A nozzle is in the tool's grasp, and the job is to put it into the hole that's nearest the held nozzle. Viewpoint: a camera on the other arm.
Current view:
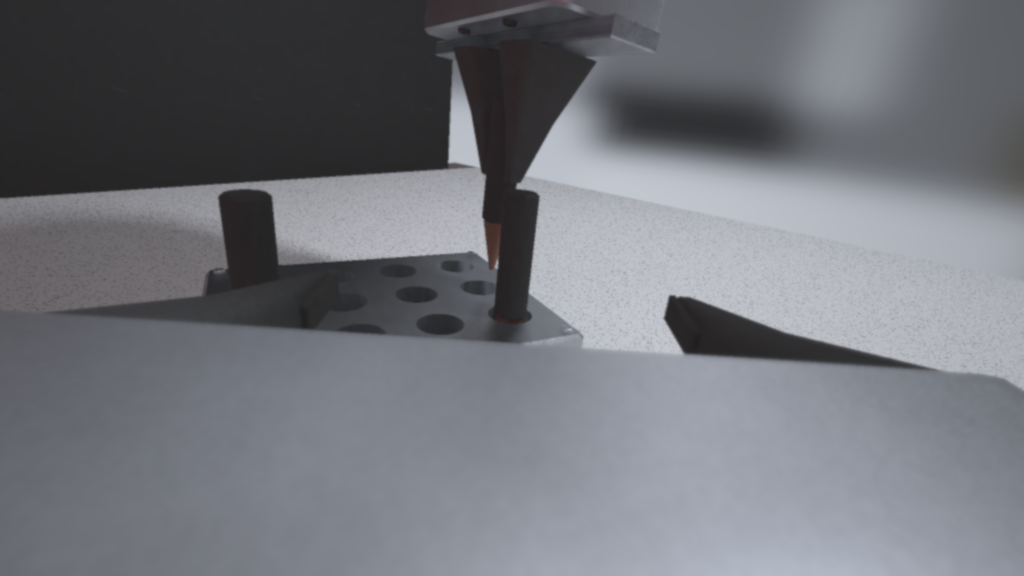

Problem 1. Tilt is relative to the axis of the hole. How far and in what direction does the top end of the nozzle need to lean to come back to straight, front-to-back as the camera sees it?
2° away from the camera
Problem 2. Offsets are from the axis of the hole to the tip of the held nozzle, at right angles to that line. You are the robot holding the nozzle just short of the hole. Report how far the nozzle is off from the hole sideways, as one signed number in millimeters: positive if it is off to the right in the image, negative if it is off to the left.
+4.6 mm
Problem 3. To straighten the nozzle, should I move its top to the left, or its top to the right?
Top to the left
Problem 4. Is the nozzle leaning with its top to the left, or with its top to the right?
Top to the right
